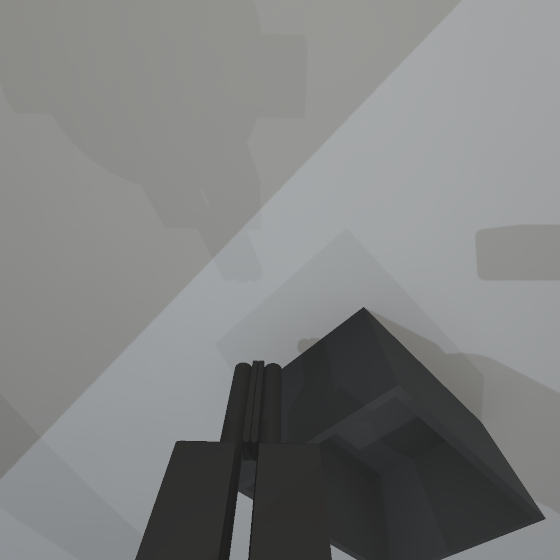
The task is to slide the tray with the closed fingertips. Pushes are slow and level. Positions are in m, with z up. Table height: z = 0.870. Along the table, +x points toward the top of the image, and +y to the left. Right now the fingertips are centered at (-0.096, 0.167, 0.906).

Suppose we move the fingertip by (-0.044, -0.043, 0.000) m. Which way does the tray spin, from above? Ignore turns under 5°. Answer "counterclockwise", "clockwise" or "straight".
straight

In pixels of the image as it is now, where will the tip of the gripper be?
(349, 439)

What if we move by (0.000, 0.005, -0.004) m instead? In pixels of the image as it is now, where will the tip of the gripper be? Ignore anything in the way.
(248, 361)

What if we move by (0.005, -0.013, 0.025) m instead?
(289, 407)

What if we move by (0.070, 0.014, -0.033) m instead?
(225, 188)
